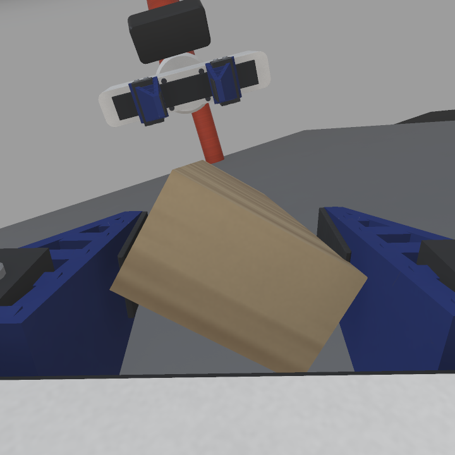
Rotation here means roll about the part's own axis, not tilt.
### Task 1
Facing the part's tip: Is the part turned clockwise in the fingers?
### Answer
No
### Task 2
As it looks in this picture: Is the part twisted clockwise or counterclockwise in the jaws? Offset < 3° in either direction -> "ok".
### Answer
Clockwise
